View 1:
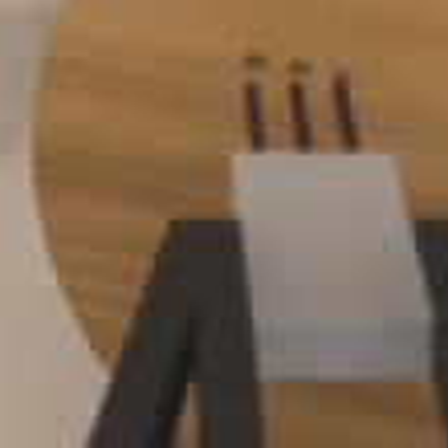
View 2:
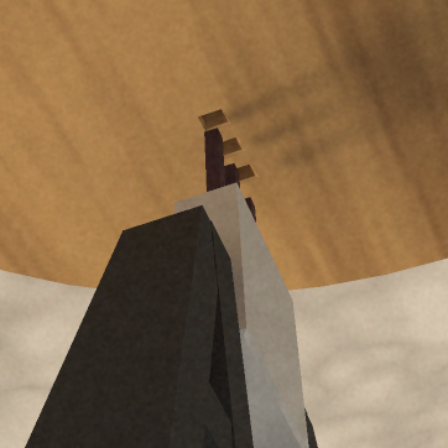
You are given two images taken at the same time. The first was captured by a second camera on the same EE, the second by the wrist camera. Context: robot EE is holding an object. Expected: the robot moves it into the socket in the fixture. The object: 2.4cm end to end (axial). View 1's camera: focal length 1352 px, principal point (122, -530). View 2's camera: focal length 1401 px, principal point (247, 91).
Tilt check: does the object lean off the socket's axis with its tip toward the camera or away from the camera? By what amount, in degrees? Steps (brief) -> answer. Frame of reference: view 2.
If it were straight, the object would be seen about 51° from end-on
It's seen about 37° from end-on
Its back end leans 51 - 37 = 14° toward the camera, so its tip points away from the camera
So: Away, 14°
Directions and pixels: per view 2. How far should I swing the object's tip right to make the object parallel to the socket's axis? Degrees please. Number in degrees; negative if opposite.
-4
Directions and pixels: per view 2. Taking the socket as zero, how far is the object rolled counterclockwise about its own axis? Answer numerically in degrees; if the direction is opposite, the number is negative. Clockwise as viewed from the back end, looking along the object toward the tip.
+1
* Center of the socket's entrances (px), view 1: (298, 71)
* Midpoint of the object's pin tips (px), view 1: (294, 86)
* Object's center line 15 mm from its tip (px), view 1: (321, 239)
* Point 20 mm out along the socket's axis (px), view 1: (261, 275)
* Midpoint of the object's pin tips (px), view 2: (230, 170)
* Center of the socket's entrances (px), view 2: (229, 148)
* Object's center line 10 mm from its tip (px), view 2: (235, 257)
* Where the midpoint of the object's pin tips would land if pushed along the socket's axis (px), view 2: (226, 149)
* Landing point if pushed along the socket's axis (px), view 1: (298, 69)
